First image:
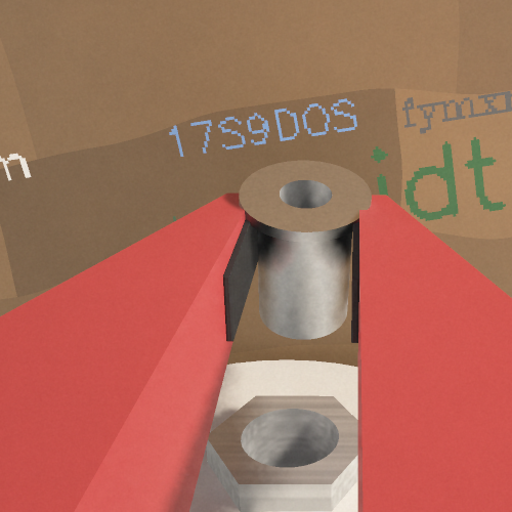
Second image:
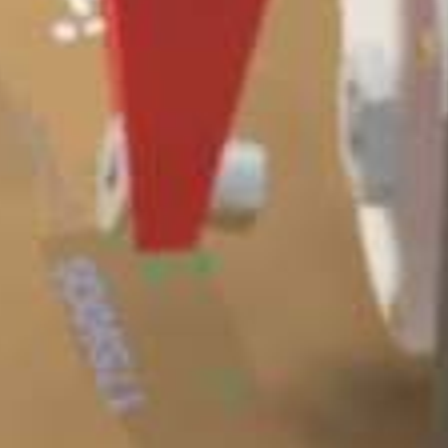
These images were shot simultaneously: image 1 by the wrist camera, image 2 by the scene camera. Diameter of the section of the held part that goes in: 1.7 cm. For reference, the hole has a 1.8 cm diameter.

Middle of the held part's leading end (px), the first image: (303, 309)
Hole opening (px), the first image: (290, 436)
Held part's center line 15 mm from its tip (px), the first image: (304, 247)
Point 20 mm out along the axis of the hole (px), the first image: (288, 340)
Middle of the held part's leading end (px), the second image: (250, 189)
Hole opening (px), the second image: (354, 127)
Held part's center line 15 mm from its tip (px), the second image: (173, 178)
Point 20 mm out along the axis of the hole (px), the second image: (245, 136)
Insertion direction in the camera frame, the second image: [0.99, -0.08, 0.08]
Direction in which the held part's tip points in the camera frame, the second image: [0.97, 0.13, 0.23]
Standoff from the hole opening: 18 mm
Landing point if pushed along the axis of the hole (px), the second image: (347, 181)
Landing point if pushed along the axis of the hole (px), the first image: (304, 390)
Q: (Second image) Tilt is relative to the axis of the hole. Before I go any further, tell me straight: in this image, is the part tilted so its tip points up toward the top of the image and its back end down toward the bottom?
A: No
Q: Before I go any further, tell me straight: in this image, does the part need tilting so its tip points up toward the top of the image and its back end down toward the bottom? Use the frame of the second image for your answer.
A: Yes
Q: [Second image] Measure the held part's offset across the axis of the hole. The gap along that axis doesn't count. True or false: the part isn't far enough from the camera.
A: False
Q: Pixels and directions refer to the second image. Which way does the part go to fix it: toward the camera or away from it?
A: Toward the camera, 12 mm.
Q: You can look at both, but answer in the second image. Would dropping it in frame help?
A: No
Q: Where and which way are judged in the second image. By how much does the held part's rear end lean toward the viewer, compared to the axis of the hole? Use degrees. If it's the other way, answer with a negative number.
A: 9
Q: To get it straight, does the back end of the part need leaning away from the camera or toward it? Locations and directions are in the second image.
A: Away from the camera
